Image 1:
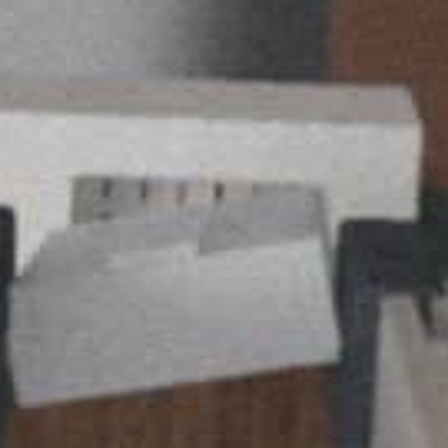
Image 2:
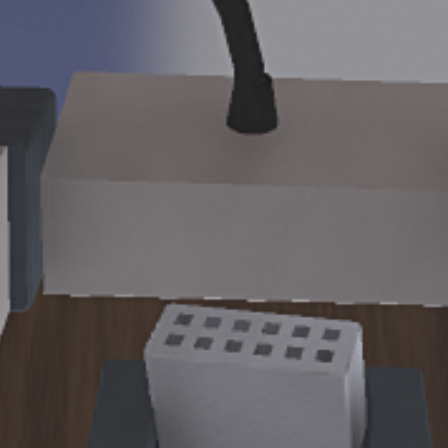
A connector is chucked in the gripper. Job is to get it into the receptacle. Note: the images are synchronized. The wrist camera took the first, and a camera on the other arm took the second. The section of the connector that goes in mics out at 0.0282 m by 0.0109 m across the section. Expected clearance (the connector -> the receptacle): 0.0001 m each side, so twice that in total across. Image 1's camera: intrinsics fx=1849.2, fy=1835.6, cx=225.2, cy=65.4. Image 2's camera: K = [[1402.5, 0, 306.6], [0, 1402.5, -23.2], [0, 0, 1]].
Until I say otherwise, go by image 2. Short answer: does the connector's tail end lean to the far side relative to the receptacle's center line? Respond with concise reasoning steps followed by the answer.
Leading end at (252, 337)
10 mm back along its center line: (258, 393)
If it were straight, that would be at (250, 396)
The difference has a component of 2.9 px to the far side
At about 4.78 px/mm, that's 2.9 / 4.78 = 0.6 mm
Its tail end leans asin(0.6 / 10) = 3° that way, so its leading end points to the near side
So: yes
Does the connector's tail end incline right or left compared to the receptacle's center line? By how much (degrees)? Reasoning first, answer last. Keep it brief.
Leading end at (252, 337)
10 mm back along its center line: (258, 393)
If it were straight, that would be at (250, 396)
The difference has a component of 8.0 px right
At about 7.21 px/mm, that's 8.0 / 7.21 = 1.1 mm
Its tail end leans asin(1.1 / 10) = 6° that way, so its leading end points left
So: 6 degrees right
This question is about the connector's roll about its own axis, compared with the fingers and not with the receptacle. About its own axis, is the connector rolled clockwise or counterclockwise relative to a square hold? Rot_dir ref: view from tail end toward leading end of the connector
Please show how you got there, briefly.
Across its leading end, its midline runs from (154, 327) to (354, 348)
Square in the fingers, that would run from (149, 343) to (356, 331)
So it's rolled about 14° counterclockwise
So: counterclockwise
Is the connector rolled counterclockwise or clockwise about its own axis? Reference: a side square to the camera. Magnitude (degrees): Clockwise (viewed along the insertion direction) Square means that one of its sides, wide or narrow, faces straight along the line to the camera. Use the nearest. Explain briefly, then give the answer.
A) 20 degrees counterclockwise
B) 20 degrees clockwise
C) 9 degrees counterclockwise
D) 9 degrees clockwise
Across its leading end, its midline runs from (154, 327) to (354, 348)
Square to the camera, that would run from (148, 350) to (355, 324)
So it's rolled about 20° counterclockwise
So: A
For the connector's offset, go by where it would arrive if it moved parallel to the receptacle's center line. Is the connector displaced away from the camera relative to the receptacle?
Yes
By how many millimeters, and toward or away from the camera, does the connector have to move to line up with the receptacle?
3.5 mm toward the camera.
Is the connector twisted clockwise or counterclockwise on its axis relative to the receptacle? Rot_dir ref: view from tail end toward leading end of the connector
counterclockwise
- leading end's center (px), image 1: (192, 259)
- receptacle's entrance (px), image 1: (199, 226)
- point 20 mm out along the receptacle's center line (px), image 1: (199, 295)
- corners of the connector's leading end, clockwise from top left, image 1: (44, 229), (321, 184), (341, 288), (66, 331)
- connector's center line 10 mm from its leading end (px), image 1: (180, 290)
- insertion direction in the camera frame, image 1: [-0.01, -0.26, 0.96]
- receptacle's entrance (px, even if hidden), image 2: (249, 231)
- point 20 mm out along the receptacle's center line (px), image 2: (245, 359)
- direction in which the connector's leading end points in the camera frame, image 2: [-0.07, -0.89, -0.44]
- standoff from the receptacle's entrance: 19.1 mm
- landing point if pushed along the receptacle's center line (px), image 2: (256, 217)
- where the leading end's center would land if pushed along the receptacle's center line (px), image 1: (193, 195)
